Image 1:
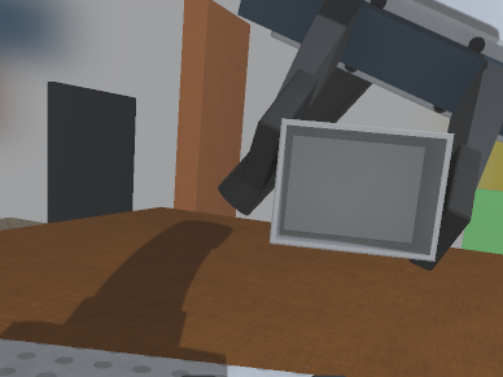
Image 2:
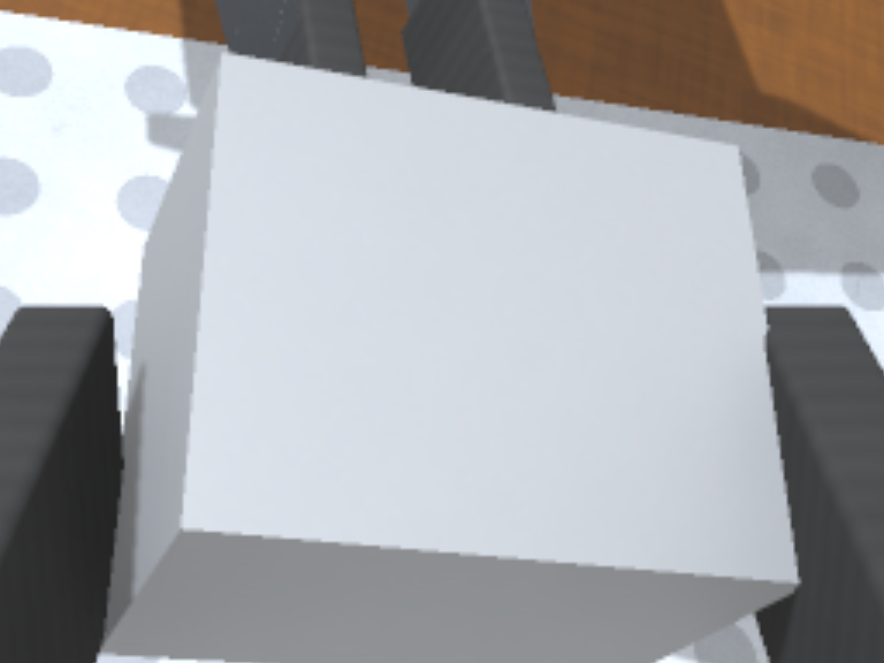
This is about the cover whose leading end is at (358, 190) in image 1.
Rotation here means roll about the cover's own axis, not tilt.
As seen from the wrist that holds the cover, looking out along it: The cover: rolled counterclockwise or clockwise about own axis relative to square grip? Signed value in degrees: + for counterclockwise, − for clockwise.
-19
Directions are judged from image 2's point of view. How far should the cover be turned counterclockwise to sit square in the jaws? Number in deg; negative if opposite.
+19
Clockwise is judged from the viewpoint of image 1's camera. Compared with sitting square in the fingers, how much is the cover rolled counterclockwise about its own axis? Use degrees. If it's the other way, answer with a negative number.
+19
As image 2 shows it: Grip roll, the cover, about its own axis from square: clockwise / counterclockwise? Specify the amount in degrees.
Clockwise, 19°
